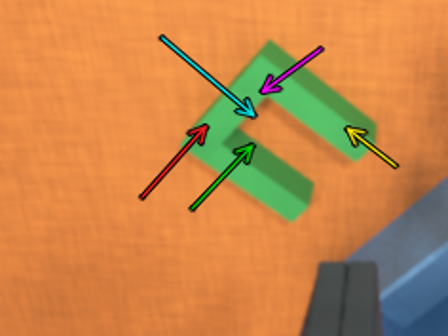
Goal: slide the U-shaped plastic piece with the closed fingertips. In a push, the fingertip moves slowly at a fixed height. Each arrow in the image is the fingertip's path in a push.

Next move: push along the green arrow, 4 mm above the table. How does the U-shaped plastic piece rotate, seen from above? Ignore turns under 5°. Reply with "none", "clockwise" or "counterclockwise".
none
